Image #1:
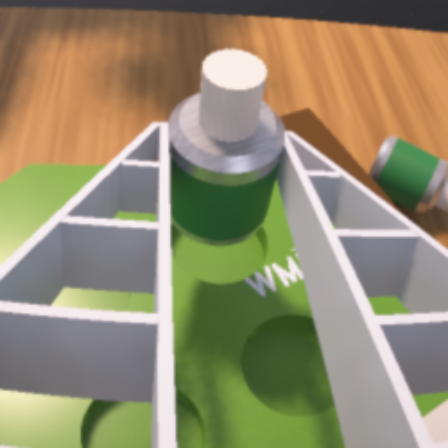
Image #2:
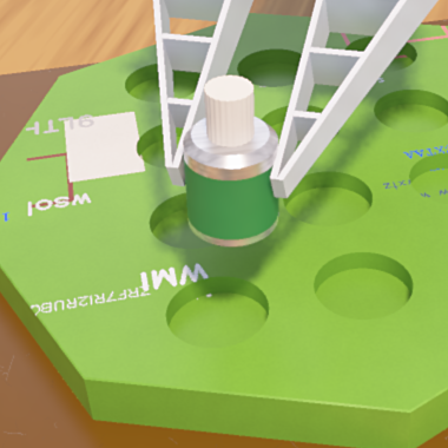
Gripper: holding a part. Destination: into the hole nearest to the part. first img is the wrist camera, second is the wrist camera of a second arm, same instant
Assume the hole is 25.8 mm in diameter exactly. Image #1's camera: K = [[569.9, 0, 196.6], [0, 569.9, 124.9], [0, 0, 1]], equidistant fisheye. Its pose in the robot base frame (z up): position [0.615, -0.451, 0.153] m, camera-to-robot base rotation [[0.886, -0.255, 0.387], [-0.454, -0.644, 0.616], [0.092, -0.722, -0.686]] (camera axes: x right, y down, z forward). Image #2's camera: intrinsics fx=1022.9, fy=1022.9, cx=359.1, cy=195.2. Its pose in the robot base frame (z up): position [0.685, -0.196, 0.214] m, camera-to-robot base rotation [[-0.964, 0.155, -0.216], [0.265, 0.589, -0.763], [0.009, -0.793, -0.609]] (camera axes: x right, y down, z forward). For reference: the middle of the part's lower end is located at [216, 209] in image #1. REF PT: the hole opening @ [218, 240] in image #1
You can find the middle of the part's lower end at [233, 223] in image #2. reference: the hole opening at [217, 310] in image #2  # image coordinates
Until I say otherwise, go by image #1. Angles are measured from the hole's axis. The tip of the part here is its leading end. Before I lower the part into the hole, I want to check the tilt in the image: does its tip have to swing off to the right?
No

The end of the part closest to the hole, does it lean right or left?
It leans right.
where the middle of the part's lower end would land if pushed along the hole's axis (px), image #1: [205, 265]
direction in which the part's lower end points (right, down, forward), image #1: [-0.06, 0.71, 0.70]
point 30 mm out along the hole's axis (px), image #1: [234, 160]
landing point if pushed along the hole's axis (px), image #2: [239, 292]
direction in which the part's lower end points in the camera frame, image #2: [-0.05, 0.80, 0.60]
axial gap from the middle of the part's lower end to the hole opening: 23 mm
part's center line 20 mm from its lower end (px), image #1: [224, 145]
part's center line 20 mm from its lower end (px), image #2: [231, 156]
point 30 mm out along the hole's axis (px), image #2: [208, 217]

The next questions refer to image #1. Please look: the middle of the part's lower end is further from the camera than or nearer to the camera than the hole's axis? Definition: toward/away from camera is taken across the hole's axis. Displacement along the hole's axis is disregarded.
nearer

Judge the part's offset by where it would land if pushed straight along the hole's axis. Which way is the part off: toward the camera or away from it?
Toward the camera, 8 mm.

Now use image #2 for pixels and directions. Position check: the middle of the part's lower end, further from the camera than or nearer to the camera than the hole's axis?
further

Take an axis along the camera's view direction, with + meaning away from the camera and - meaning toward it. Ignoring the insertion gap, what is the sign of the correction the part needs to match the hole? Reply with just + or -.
-
